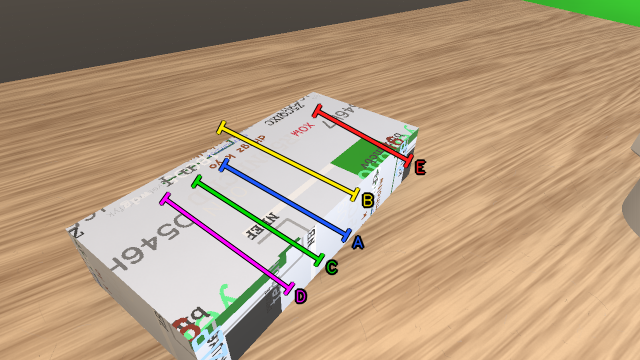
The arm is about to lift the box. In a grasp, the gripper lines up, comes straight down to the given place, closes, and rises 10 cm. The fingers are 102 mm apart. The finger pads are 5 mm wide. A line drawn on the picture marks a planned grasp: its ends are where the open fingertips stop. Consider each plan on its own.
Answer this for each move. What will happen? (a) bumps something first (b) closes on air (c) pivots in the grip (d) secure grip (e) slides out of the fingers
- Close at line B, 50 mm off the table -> b
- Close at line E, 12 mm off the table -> a
